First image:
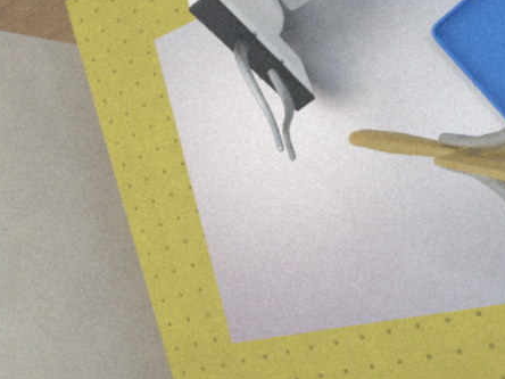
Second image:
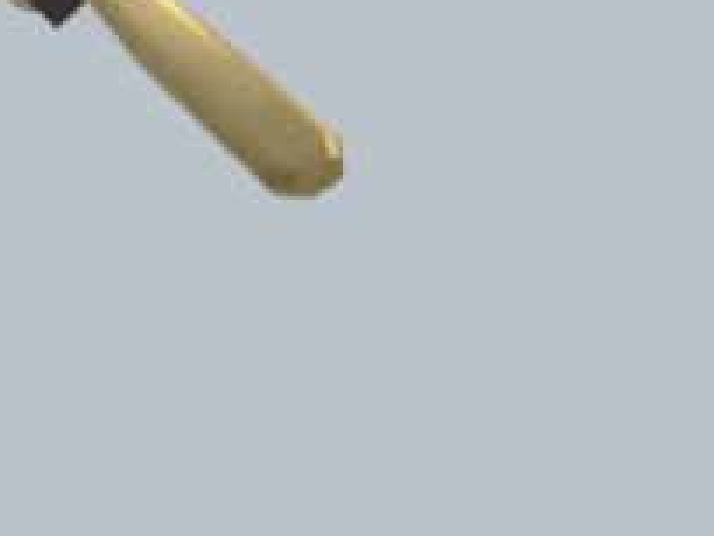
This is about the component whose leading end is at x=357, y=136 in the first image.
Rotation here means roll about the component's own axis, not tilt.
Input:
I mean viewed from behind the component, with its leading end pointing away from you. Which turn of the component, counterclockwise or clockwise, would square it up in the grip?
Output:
clockwise
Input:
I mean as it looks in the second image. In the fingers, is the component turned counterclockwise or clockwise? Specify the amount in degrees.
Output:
15° clockwise
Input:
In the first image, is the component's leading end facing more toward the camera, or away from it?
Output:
away
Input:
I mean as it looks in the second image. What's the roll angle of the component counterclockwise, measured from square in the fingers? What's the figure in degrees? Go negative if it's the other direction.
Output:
-15
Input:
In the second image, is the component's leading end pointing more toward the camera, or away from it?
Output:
toward
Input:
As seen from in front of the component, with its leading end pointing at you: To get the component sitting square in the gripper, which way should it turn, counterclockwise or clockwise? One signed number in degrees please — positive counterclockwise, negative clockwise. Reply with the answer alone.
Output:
15
